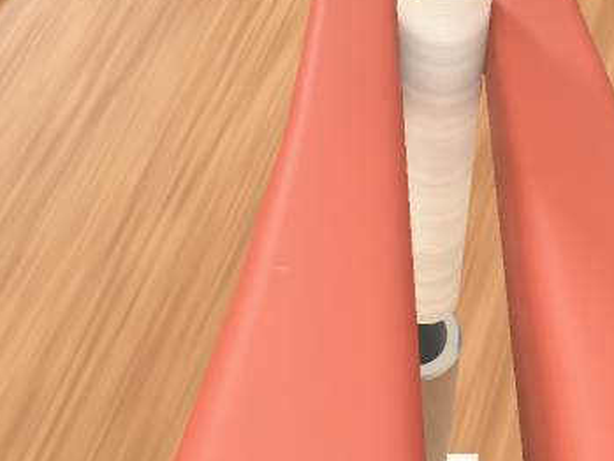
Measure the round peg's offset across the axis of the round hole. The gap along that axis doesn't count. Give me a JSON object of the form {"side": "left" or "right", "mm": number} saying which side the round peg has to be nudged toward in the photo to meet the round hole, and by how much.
{"side": "left", "mm": 0.9}

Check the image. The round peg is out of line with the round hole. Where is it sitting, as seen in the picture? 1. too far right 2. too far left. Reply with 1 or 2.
1

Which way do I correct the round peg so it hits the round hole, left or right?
left

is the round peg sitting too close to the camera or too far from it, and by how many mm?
too close to the camera, 3.6 mm

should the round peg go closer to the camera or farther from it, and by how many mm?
farther from the camera, 3.6 mm
